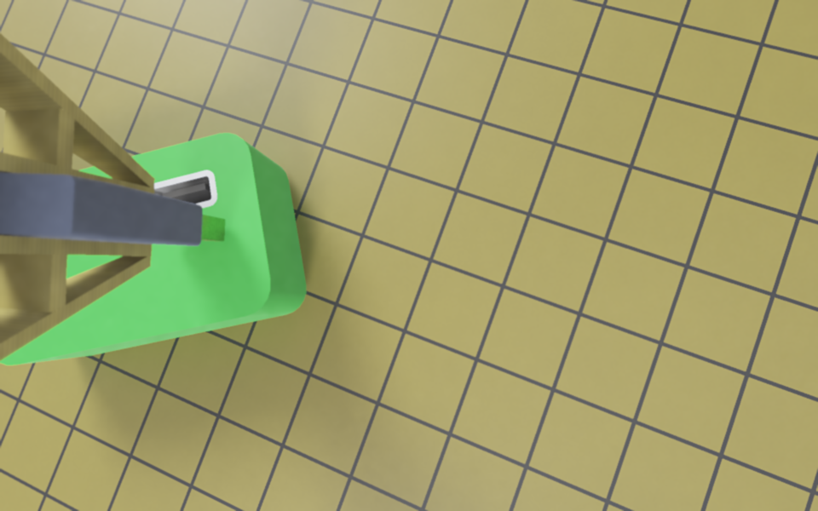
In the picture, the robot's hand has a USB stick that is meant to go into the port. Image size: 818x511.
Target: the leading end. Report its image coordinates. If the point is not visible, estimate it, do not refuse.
[195, 229]
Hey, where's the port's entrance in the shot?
[181, 194]
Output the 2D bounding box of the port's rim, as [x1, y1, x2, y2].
[152, 175, 212, 213]
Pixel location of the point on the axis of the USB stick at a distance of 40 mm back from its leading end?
[11, 203]
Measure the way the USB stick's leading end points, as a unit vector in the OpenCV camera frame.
[0.04, 0.01, 1.00]
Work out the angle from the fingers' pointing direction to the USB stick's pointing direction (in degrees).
13°
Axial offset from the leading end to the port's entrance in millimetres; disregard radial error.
1.8 mm
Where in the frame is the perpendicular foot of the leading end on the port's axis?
[176, 192]
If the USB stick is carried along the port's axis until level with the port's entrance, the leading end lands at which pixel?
[201, 230]
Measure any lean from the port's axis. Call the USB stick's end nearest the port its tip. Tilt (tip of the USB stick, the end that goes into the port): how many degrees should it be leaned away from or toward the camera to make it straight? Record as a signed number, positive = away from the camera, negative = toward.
-7°
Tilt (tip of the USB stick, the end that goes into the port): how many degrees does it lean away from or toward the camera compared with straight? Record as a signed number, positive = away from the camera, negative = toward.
7°
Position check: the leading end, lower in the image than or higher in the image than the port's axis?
Lower
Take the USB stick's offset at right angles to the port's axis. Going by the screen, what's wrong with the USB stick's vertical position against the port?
It's low
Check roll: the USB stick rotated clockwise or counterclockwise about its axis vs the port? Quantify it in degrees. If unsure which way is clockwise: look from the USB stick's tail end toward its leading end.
Clockwise, 14°
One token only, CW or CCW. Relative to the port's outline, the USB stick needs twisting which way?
CCW
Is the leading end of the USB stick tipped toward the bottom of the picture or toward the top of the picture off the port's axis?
Up
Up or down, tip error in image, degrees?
Up 4°
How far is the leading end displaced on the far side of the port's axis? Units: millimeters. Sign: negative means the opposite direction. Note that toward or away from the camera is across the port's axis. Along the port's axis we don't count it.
-6.8
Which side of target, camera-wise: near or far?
Near.
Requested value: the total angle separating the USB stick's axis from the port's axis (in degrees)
8°
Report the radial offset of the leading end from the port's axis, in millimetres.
8.8 mm
